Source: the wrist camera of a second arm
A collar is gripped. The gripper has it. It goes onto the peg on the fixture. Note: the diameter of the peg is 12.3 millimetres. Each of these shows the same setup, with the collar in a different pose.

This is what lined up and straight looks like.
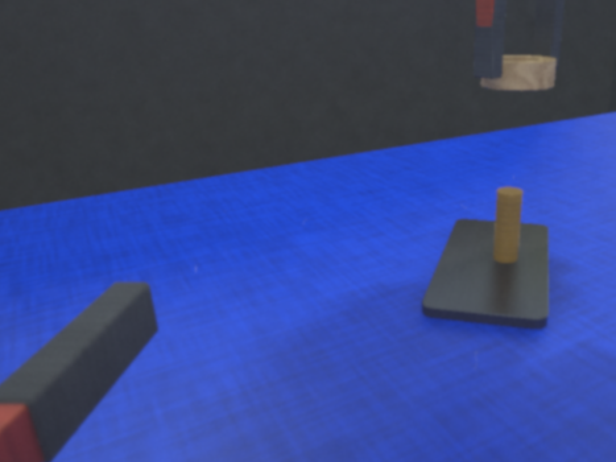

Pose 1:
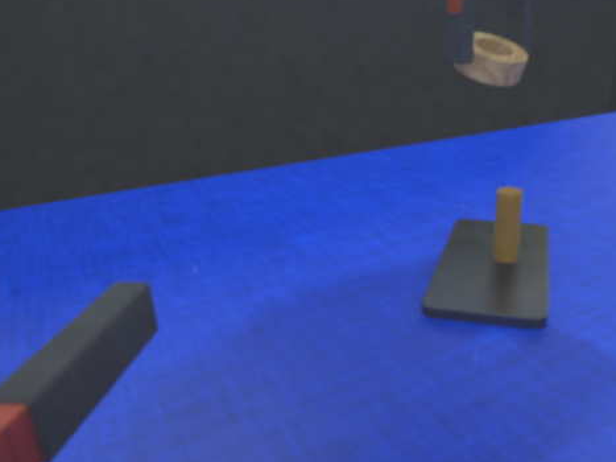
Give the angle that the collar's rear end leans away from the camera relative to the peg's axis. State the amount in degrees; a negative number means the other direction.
-14
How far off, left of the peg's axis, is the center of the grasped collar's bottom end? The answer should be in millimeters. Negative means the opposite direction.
14.0
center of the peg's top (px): (509, 190)
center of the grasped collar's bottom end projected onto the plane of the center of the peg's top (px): (481, 183)
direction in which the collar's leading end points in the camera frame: [-0.22, 0.74, 0.63]

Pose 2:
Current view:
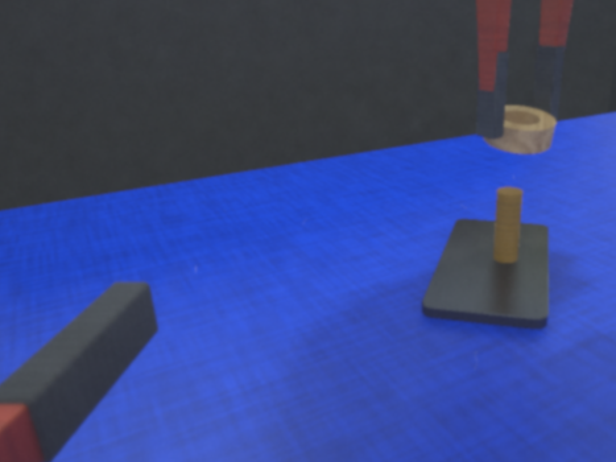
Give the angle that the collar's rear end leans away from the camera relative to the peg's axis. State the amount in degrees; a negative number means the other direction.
-9
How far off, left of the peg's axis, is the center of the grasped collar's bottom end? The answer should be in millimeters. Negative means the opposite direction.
-1.5
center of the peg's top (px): (509, 190)
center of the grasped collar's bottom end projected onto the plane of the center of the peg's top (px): (513, 189)
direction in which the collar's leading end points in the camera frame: [-0.06, 0.83, 0.55]

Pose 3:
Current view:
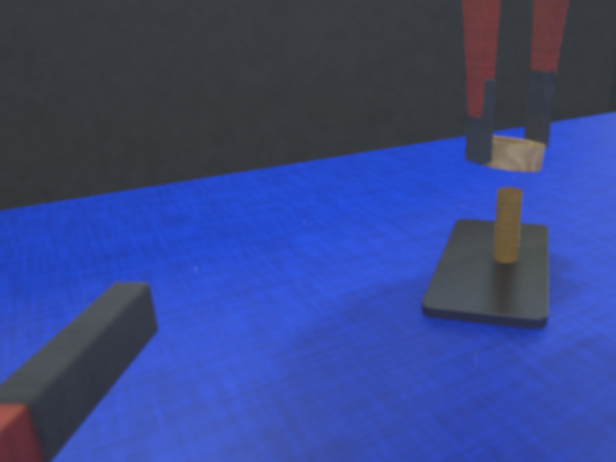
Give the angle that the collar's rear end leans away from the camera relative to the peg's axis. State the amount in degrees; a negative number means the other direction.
7
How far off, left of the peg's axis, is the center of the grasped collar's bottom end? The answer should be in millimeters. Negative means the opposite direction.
2.3
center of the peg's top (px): (509, 190)
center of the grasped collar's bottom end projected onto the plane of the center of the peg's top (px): (504, 192)
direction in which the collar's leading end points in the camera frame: [-0.11, 0.94, 0.32]

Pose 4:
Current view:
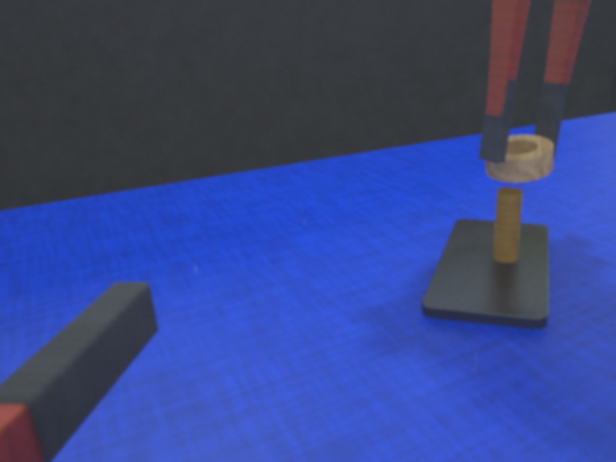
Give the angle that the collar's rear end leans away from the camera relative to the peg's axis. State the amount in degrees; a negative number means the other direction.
-8
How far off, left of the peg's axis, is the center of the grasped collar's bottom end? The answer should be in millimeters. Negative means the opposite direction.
-3.6
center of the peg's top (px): (509, 190)
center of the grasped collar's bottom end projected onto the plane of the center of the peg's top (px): (517, 188)
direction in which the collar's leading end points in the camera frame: [0.13, 0.85, 0.51]

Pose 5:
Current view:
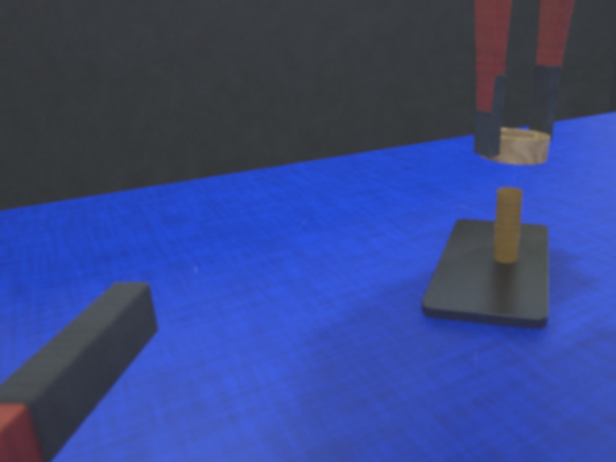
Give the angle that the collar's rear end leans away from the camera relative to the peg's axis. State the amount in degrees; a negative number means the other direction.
3
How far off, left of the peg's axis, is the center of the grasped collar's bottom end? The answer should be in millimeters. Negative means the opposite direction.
-0.4
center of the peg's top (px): (509, 190)
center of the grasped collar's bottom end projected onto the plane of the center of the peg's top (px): (510, 187)
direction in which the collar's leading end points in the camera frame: [-0.05, 0.93, 0.37]

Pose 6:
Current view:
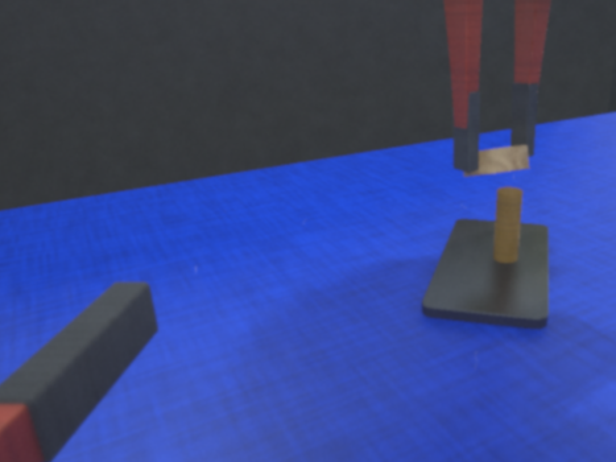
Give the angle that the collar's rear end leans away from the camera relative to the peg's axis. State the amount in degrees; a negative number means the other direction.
16
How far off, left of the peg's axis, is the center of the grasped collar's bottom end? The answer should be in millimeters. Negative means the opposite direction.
6.9
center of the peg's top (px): (509, 190)
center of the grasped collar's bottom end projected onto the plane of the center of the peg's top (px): (495, 186)
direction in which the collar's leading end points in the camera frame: [0.13, 0.98, 0.13]

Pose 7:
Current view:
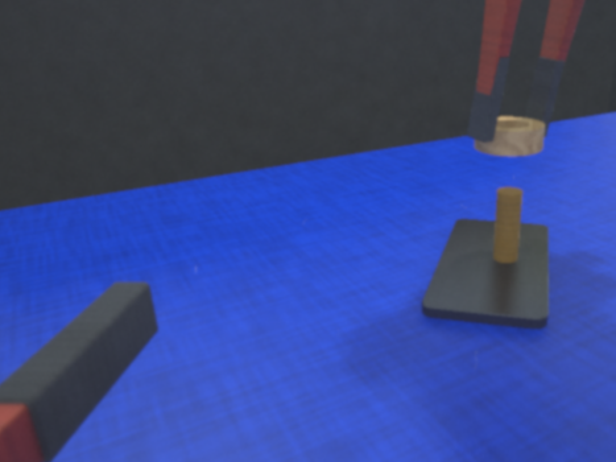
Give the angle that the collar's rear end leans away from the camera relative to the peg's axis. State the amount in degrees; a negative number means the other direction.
0
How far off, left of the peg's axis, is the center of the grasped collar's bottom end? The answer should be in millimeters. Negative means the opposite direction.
2.1
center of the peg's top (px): (509, 190)
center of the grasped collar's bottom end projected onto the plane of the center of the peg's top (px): (505, 189)
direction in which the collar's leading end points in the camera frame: [0.01, 0.91, 0.42]
